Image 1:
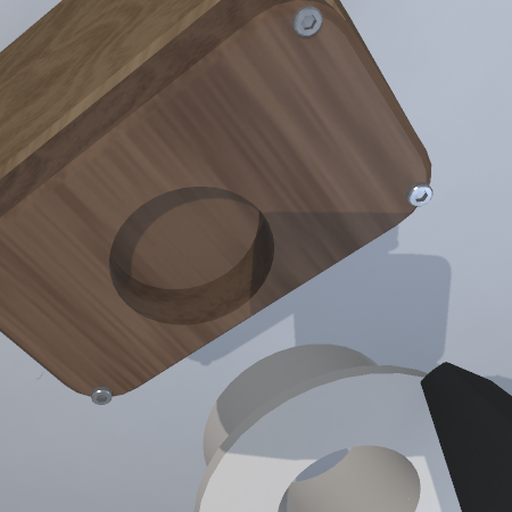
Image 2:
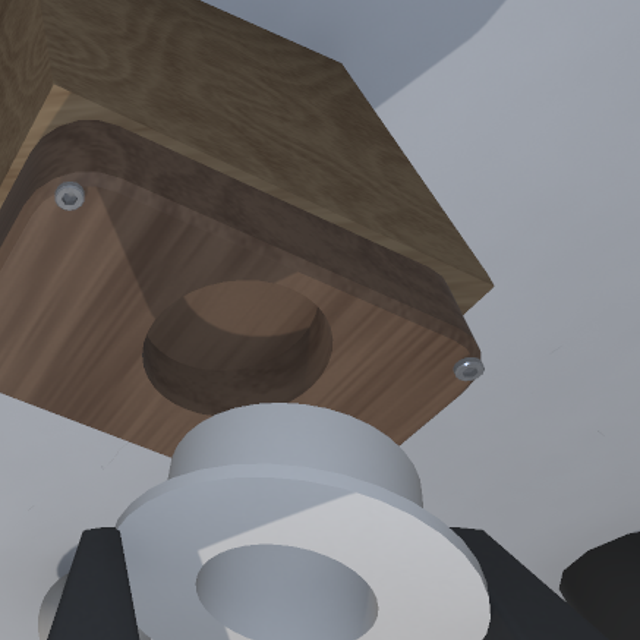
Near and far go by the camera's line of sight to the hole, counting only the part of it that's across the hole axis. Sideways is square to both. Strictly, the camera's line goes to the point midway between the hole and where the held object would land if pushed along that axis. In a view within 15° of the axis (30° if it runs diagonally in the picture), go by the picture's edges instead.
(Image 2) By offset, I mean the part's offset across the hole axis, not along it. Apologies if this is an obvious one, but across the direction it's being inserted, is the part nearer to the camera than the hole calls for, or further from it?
nearer
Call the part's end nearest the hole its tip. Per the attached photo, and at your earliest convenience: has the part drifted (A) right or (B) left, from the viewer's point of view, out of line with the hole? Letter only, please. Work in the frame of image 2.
A
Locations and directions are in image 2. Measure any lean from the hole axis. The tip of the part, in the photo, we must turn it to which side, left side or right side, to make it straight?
left
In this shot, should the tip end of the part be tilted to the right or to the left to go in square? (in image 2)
It should be tilted to the left.
